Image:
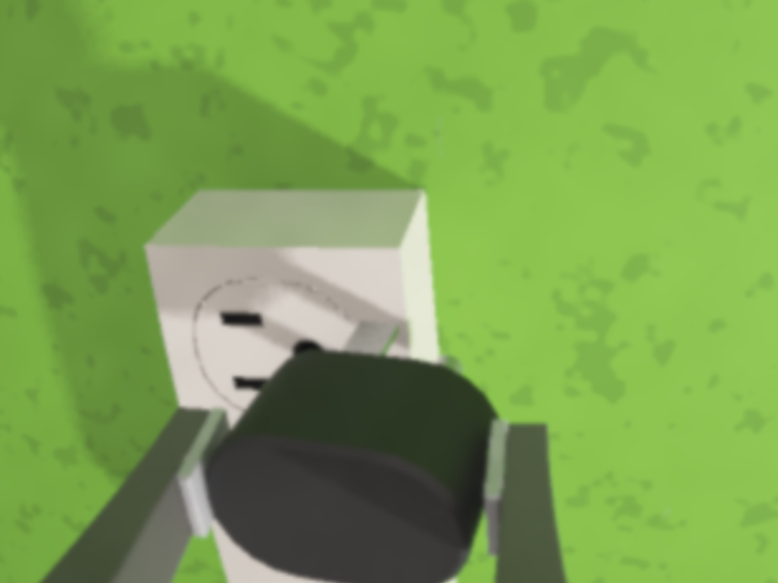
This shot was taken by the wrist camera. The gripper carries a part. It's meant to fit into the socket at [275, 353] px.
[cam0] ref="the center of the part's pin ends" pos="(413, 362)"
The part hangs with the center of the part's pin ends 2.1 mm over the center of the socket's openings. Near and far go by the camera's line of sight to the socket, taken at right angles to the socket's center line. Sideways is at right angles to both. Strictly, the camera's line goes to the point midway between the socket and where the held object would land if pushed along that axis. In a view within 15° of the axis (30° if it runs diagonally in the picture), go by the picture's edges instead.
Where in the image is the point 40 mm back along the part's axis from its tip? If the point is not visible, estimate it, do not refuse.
(331, 520)
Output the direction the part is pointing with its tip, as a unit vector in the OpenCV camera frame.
[0.13, -0.29, 0.95]
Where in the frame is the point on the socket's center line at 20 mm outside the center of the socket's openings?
(239, 420)
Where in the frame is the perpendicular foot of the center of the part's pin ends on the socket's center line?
(272, 359)
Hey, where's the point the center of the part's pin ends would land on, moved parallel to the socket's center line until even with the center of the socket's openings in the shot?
(415, 355)
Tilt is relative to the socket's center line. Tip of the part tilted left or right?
Right
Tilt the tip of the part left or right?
Left
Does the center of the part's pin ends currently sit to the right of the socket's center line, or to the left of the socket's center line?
right
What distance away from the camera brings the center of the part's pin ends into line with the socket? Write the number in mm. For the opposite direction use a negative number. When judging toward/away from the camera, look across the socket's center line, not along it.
10.9
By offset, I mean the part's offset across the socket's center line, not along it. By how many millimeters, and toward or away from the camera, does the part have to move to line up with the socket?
10.9 mm away from the camera.
